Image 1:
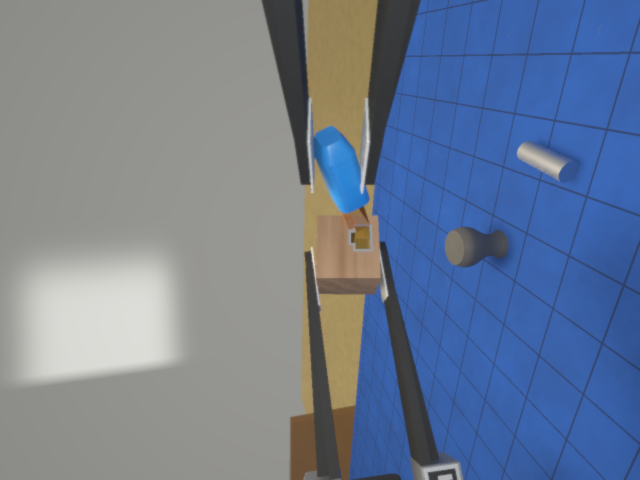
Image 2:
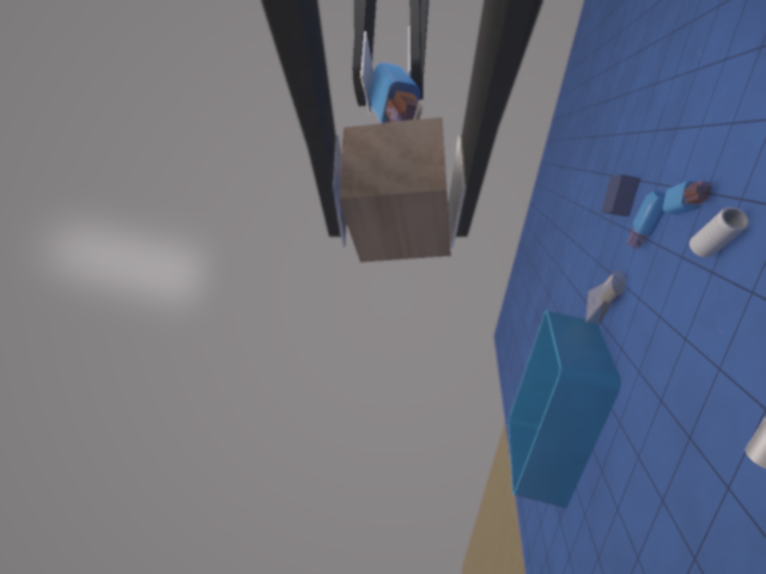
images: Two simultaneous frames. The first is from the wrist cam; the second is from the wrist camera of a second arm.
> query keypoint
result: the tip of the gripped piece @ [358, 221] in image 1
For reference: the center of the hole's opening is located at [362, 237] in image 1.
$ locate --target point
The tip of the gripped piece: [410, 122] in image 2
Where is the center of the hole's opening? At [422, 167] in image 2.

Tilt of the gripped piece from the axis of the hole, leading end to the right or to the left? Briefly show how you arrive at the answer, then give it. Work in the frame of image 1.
Leading end at [358, 221]
30 mm back along its center line: [339, 169]
If it were straight, that would be at [362, 186]
The difference has a component of 25.8 px to the left
At about 2.64 px/mm, that's 25.8 / 2.64 = 9.8 mm
Its tail end leans asin(9.8 / 30) = 19° that way, so its leading end points to the right
=> Right

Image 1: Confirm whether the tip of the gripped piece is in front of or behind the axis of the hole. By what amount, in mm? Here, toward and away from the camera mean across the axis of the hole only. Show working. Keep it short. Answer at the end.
Image 1: leading end at [358, 221], hole at [362, 237]
Image 2: leading end at [410, 122], hole at [422, 167]
Let g be the gap along the axis, d the offset away from image 1's camera, and s the offset to the right in image 1
s ≈ -3.2 mm
In image 1 it looks 6.8 mm out along the axis: 0.4 g + 0.92 d + 0.02 s = 6.8
In image 2 it looks 16.1 mm out along the axis: 0.72 g - 0.68 d + 0.16 s = 16.1
Solving: g = 21.4 mm, d = -1.8 mm
=> 1.8 mm in front

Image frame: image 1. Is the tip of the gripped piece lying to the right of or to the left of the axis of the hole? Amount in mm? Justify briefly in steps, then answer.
Leading end at [358, 221], hole at [362, 237]
Gap along the axis ≈ 21.4 mm
Pushed straight in, it lands at [355, 240]
Its miss has a component of 6.7 px to the left
Scale that way ≈ 2.06 px/mm
Offset = 6.7 / 2.06 = 3.3 mm
=> 3.3 mm left

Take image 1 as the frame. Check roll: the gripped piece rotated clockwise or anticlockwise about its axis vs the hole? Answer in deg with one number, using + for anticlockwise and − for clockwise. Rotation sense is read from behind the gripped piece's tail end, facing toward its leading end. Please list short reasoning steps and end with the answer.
Across its leading end, its midline runs from [349, 225] to [367, 216]
Matched to the hole, that would run from [348, 222] to [367, 219]
So it's rolled about 25° anticlockwise
=> +25

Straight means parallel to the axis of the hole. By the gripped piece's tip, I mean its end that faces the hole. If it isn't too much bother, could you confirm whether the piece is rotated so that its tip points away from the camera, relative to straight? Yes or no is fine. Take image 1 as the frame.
No

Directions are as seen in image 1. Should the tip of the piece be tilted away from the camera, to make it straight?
Yes

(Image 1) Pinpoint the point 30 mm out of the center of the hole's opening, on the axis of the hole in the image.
[367, 209]

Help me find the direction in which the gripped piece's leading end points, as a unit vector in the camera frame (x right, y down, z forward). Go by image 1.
[0.29, 0.62, 0.73]

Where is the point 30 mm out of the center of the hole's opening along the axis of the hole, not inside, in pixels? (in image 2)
[420, 107]

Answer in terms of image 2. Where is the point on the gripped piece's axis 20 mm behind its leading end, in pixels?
[397, 102]

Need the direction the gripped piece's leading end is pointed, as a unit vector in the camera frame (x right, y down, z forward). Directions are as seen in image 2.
[0.23, 0.63, -0.74]

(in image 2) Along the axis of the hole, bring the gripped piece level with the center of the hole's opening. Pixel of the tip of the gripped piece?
[411, 166]

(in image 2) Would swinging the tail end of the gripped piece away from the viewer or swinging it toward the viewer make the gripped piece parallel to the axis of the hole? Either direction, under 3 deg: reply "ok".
Toward

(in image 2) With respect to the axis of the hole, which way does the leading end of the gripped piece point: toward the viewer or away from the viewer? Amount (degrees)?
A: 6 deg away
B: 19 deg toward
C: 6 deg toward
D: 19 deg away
B
